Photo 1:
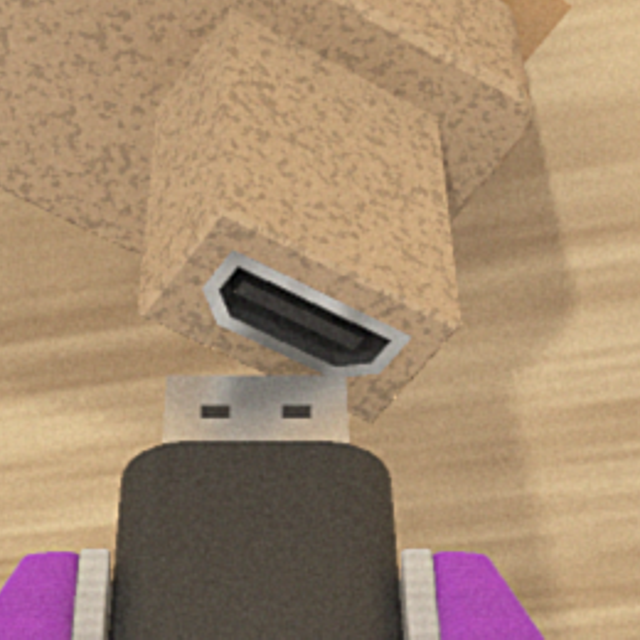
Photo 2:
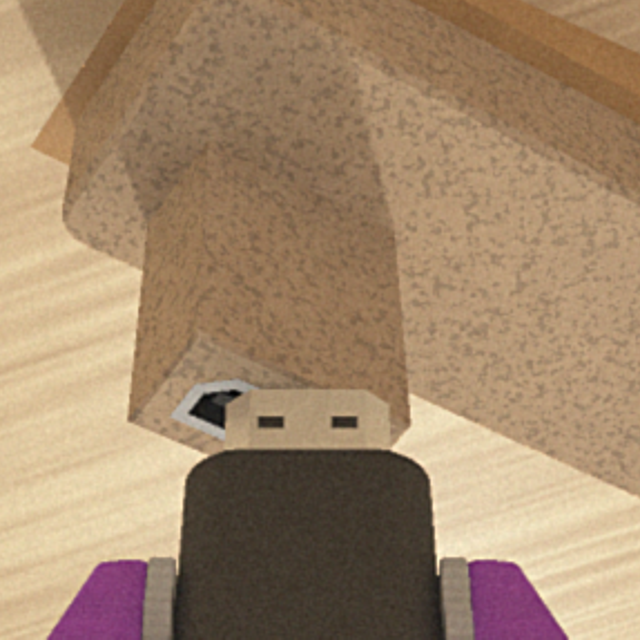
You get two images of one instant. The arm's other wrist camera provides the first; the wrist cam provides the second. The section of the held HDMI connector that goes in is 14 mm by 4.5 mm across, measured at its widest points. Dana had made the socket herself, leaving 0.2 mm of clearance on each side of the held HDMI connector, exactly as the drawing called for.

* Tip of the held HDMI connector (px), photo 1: [256, 393]
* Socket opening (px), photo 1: [299, 322]
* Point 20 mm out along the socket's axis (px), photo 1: [301, 514]
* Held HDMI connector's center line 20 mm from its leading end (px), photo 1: [256, 595]
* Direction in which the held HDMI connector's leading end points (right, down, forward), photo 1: [0.00, -0.56, 0.83]
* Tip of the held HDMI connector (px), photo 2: [307, 406]
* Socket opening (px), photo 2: [269, 426]
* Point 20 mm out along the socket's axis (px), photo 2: [268, 606]
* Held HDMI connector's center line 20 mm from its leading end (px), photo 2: [307, 589]
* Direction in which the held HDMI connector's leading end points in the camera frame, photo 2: [0.00, -0.56, 0.83]
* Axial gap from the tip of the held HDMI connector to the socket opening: 3 mm
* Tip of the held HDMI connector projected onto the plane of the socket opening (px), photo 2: [307, 384]
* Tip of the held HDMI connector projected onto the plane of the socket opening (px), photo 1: [256, 370]
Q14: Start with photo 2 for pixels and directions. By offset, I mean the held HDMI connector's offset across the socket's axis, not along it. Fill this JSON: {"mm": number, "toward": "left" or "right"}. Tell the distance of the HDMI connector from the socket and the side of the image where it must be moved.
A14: {"mm": 3, "toward": "left"}
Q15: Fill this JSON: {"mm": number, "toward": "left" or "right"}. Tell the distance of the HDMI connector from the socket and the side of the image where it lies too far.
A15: {"mm": 3, "toward": "right"}
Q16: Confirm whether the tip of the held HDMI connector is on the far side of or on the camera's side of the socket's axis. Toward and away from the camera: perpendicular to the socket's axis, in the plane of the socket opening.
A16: Camera's side
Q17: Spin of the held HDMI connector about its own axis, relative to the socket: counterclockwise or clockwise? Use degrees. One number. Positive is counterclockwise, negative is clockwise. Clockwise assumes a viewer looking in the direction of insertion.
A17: 31.8
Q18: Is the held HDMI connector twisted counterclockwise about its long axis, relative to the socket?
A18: Yes
